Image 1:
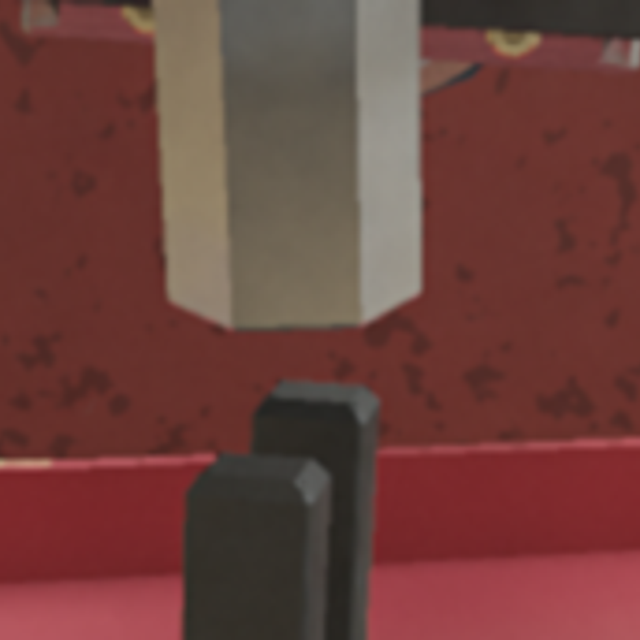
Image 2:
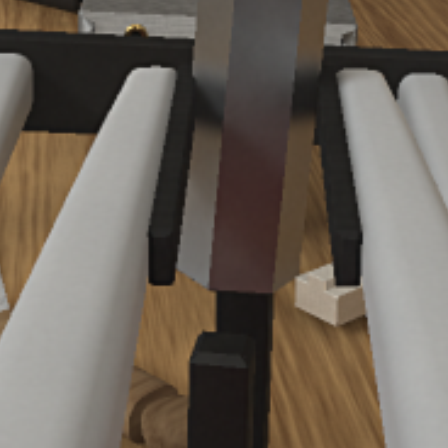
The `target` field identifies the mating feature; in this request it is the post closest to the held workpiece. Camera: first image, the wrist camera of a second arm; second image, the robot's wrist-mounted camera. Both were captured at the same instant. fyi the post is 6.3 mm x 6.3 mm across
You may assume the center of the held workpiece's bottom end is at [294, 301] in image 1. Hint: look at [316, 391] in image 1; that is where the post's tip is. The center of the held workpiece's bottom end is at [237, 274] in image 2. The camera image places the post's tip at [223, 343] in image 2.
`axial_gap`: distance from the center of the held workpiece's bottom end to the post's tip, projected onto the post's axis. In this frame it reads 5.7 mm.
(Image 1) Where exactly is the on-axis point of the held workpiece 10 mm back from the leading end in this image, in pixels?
[289, 107]
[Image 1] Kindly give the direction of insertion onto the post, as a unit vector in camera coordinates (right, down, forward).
[-0.04, 0.92, 0.38]
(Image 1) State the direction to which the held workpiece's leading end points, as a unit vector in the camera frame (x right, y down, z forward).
[0.03, 0.88, 0.47]
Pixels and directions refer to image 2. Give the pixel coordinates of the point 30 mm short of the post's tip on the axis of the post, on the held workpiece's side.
[230, 71]
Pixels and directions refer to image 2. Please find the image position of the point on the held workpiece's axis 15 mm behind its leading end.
[249, 140]
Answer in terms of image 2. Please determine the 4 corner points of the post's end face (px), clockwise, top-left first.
[202, 329], [251, 333], [244, 357], [194, 353]
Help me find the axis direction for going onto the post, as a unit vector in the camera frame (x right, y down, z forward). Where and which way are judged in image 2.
[-0.03, 0.95, 0.32]
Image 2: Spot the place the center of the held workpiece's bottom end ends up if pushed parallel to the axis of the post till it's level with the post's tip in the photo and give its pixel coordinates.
[235, 322]
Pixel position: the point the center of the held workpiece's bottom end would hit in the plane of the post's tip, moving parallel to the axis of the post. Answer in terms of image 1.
[290, 408]
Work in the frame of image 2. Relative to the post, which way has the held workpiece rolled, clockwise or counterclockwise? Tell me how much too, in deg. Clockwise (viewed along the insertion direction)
11 degrees counterclockwise
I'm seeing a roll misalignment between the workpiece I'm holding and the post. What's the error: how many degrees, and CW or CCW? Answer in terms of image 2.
11° CCW
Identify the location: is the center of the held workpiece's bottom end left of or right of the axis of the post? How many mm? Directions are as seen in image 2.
1 mm right
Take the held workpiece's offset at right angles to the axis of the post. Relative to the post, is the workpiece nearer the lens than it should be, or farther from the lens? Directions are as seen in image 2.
Farther
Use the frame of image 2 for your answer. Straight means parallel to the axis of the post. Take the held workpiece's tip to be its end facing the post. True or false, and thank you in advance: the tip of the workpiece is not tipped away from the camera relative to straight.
True
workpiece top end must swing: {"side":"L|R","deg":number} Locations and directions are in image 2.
{"side":"L","deg":4}
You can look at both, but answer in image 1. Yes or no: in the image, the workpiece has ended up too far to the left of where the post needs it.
Yes
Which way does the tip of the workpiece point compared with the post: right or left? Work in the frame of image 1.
Right
